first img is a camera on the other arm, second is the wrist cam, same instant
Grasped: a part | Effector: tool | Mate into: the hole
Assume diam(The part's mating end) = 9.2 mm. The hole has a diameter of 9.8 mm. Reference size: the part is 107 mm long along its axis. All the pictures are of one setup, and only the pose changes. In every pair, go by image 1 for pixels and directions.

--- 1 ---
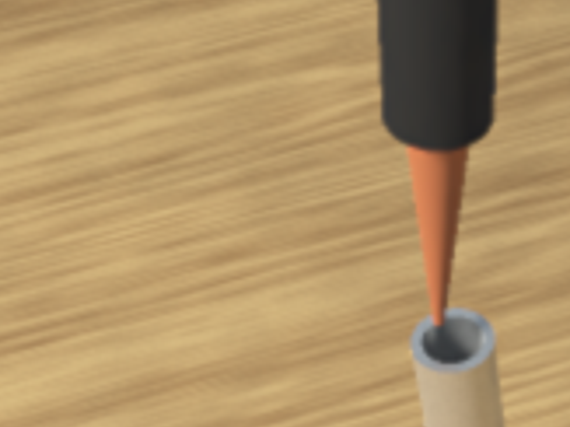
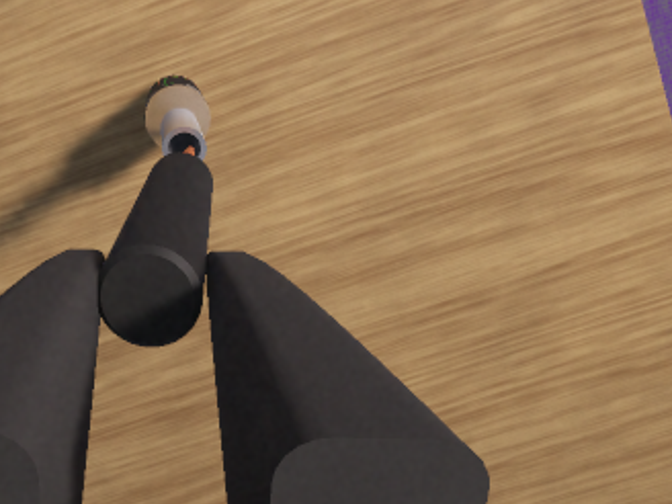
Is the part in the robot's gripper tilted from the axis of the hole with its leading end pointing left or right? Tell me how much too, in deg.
6° left
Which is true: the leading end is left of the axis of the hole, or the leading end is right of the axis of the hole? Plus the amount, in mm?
1.6 mm left
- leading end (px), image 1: [438, 320]
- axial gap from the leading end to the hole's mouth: 5.4 mm

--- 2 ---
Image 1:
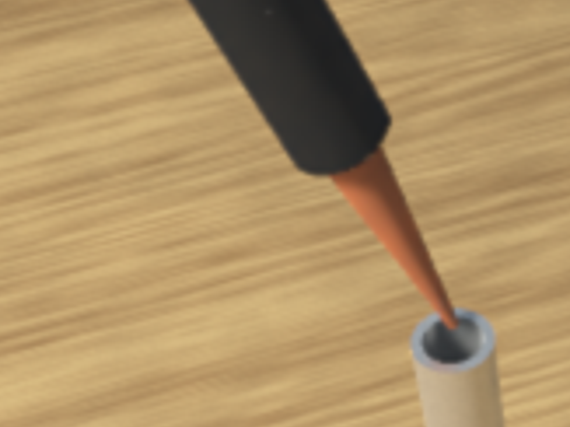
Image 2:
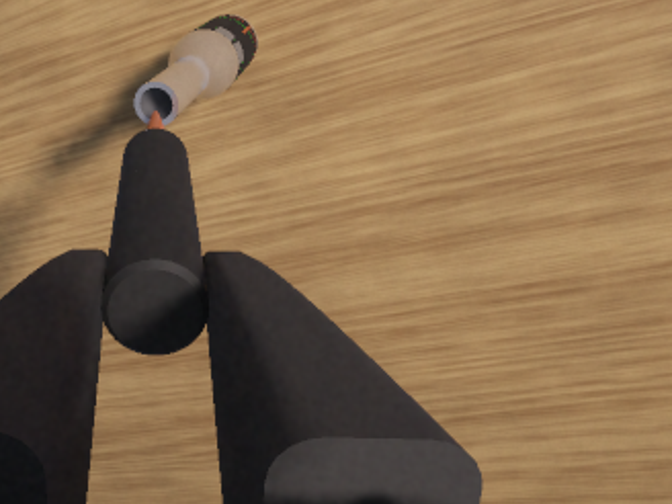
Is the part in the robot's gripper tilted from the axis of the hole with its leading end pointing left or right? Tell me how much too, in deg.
16° right
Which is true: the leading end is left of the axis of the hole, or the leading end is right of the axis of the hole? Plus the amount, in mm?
0.6 mm right
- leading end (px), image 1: [454, 324]
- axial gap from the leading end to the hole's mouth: 0.4 mm
